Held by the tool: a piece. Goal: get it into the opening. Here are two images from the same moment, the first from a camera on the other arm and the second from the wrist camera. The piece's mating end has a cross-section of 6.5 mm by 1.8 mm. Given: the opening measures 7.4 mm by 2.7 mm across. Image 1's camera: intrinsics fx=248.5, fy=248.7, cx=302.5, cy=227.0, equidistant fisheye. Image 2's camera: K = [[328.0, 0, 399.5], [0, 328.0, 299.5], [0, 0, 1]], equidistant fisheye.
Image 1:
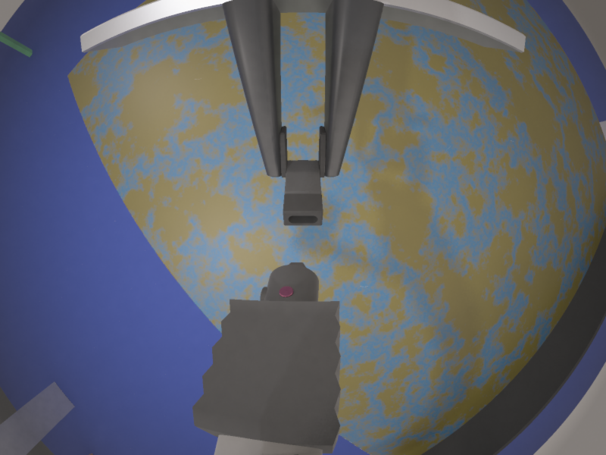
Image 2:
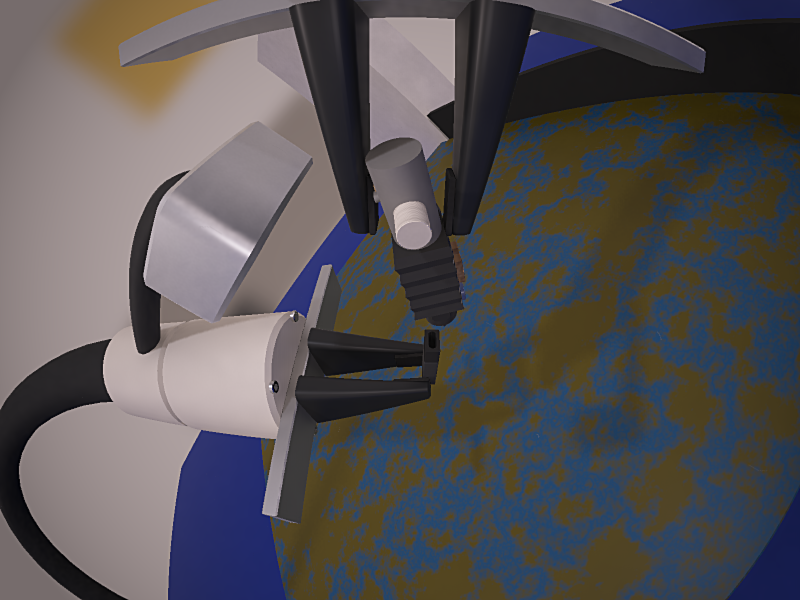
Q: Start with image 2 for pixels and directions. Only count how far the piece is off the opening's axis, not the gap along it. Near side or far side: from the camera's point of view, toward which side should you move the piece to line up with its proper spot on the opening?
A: Far side

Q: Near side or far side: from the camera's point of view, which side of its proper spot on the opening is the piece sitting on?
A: Near side

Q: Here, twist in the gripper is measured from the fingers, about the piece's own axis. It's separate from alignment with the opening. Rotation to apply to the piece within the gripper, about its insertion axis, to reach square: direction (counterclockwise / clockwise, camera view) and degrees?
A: clockwise, 6°

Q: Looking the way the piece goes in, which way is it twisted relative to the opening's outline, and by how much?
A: Counterclockwise, 6°

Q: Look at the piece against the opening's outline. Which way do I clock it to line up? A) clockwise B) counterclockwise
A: A

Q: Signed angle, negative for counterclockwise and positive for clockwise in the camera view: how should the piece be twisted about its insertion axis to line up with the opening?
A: 6°

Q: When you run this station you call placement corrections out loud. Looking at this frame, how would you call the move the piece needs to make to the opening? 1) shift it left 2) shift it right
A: 1

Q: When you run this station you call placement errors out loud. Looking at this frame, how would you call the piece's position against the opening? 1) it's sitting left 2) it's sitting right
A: 2

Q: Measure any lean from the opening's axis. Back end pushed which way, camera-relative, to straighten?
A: Away from the camera.

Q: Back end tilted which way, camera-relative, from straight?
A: Toward the camera.

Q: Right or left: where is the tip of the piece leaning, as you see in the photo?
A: right

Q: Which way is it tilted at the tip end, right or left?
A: right
